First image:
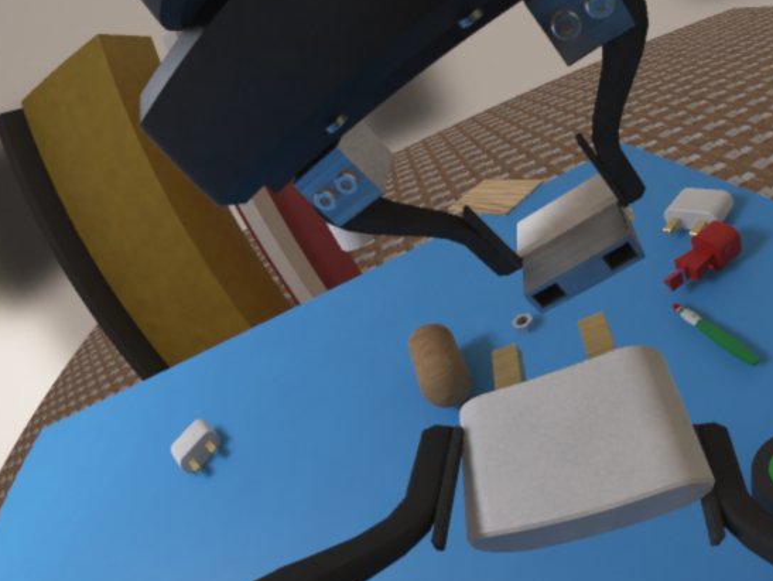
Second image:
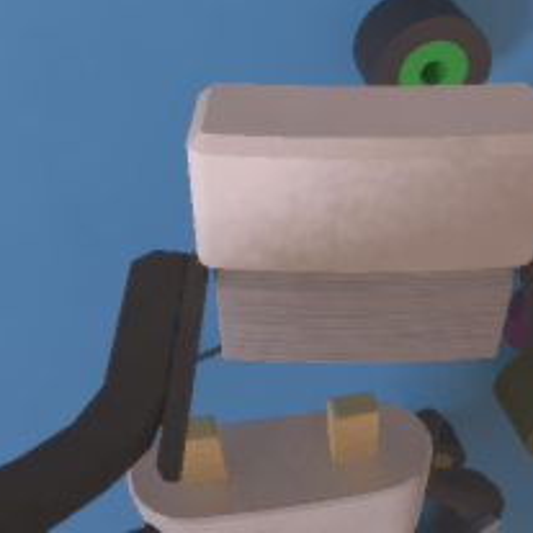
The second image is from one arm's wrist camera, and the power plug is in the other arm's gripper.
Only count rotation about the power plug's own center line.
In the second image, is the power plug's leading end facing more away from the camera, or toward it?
Toward

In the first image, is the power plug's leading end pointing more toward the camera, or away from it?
Away

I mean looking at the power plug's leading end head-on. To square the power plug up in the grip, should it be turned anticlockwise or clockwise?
Anticlockwise

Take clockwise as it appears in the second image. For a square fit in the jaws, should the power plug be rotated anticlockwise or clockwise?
Anticlockwise

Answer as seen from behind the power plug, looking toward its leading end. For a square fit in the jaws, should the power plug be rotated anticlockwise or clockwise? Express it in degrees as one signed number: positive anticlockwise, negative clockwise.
-21.1
